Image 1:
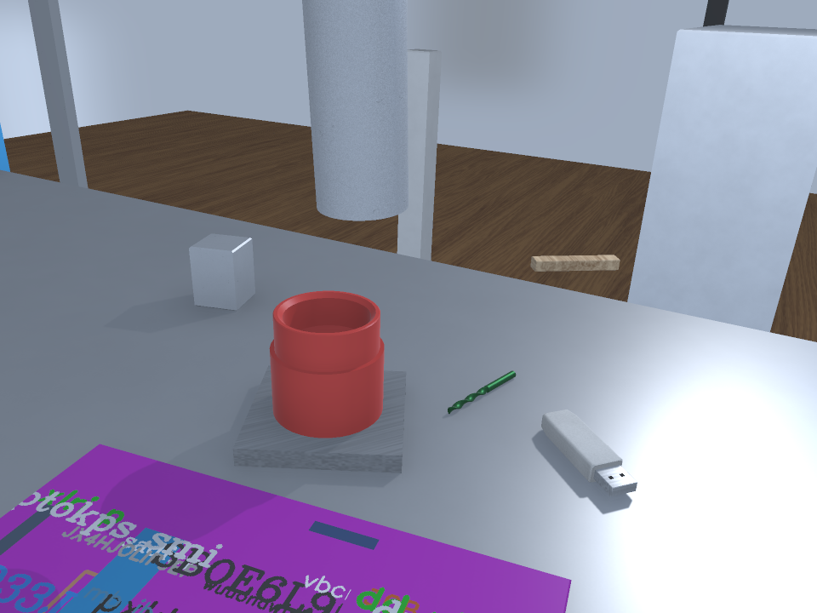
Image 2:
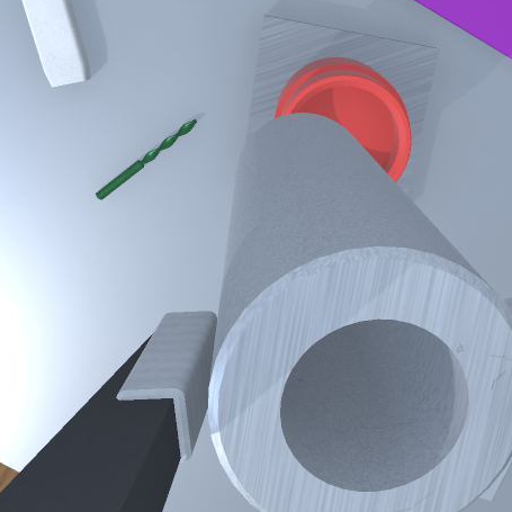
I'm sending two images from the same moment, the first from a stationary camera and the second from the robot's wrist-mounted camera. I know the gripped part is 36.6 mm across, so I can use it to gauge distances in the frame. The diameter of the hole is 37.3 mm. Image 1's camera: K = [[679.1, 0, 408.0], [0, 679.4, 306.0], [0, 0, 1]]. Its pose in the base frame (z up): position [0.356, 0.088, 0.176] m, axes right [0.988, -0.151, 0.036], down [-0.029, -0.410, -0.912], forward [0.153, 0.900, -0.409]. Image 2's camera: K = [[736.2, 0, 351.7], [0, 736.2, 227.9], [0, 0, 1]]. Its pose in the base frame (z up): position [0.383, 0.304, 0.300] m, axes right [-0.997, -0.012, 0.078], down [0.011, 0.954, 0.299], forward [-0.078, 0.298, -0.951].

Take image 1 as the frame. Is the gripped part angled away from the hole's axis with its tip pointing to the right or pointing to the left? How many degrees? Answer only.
3° right
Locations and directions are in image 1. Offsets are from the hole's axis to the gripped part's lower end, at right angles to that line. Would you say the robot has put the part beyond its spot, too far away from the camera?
Yes
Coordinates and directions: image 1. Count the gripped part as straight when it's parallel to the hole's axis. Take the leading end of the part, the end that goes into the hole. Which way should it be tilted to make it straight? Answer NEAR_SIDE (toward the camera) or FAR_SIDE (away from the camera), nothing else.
NEAR_SIDE
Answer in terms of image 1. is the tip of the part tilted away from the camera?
yes
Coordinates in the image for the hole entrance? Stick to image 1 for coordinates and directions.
(327, 311)
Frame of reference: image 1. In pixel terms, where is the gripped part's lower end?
(362, 205)
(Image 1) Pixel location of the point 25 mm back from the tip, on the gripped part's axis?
(360, 142)
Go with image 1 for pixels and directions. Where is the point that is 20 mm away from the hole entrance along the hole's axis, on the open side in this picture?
(326, 266)
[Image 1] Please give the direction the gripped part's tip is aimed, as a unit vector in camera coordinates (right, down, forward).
[0.01, 0.89, 0.45]
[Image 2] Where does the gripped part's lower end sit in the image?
(302, 179)
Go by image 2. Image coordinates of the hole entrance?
(345, 142)
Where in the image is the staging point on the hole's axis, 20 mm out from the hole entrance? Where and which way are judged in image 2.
(349, 154)
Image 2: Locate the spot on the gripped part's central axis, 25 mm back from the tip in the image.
(309, 199)
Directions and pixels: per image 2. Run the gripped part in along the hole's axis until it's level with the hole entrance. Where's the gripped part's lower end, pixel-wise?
(300, 147)
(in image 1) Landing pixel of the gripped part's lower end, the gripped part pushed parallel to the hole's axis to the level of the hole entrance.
(361, 308)
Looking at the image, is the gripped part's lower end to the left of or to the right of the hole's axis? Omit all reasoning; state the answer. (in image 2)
left
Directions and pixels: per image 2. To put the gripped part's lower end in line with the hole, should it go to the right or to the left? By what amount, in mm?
14.9 mm right
